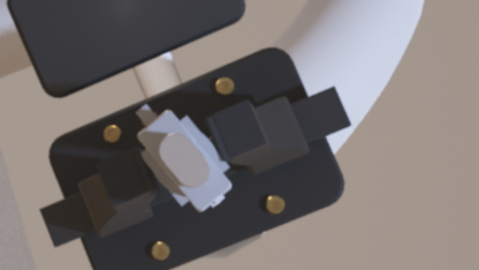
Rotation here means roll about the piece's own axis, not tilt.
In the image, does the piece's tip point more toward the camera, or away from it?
toward
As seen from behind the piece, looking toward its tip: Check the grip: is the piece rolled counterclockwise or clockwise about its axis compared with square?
clockwise
